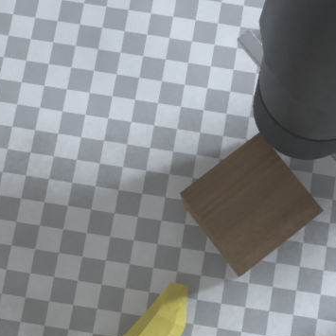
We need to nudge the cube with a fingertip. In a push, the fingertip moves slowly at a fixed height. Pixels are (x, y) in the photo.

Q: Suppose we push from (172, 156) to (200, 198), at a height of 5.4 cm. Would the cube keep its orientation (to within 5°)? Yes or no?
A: No
